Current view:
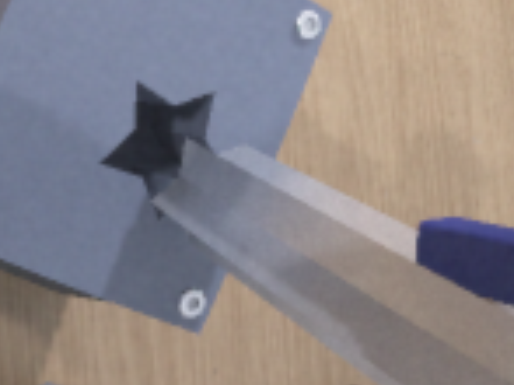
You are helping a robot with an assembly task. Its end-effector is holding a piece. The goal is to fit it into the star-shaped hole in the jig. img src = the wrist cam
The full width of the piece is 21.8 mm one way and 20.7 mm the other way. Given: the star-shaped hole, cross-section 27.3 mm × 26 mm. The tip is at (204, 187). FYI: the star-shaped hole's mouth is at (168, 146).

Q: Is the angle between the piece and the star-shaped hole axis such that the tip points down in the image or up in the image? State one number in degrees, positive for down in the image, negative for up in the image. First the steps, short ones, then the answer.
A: Tip at (204, 187)
50 mm back along its center line: (382, 298)
If it were straight, that would be at (379, 236)
The difference has a component of 61.4 px down in the image
At about 7.22 px/mm, that's 61.4 / 7.22 = 8.5 mm
Its back end leans asin(8.5 / 50) = 10° that way, so its tip points up in the image
Final answer: -10

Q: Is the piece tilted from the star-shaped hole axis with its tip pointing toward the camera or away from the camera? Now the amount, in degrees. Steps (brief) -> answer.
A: Tip at (204, 187)
50 mm back along its center line: (382, 298)
If it were straight, that would be at (379, 236)
The difference has a component of 23.5 px away from the camera
At about 5.17 px/mm, that's 23.5 / 5.17 = 4.5 mm
Its back end leans asin(4.5 / 50) = 5° that way, so its tip points toward the camera
Final answer: Toward, 5°

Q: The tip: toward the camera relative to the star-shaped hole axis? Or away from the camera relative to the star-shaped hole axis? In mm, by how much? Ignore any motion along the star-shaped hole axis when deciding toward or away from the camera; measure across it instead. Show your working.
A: Tip at (204, 187), star-shaped hole at (168, 146)
Gap along the axis ≈ 4.0 mm
Pushed straight in, it lands at (194, 184)
Its miss has a component of 34.6 px away from the camera
Scale that way ≈ 4.62 px/mm
Offset = 34.6 / 4.62 = 7.5 mm
Final answer: Away, 7.5 mm
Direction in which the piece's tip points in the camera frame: [-0.44, -0.20, 0.88]
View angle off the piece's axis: 37°
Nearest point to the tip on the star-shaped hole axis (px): (178, 148)
